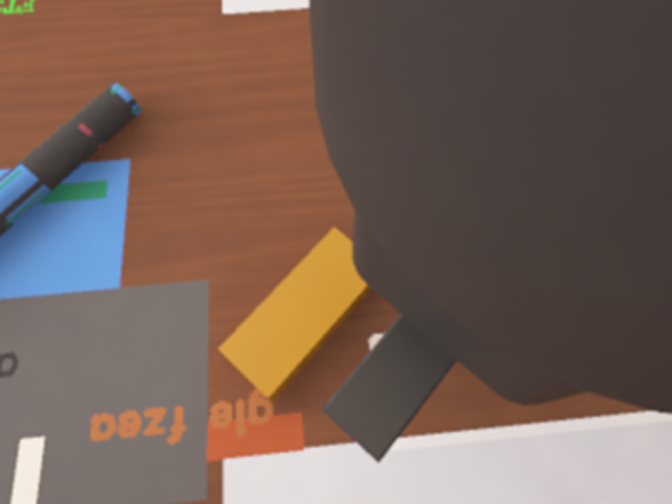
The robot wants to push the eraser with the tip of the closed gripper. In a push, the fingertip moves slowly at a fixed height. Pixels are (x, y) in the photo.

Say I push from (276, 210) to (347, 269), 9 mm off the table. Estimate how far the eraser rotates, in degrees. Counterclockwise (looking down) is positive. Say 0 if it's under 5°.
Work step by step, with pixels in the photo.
In the photo, it goes mostly right.
The center of mass is at (304, 311).
The push's line passes above the center of mass.
Pushing right, above the center of mass, turns it clockwise.
Answer: -27
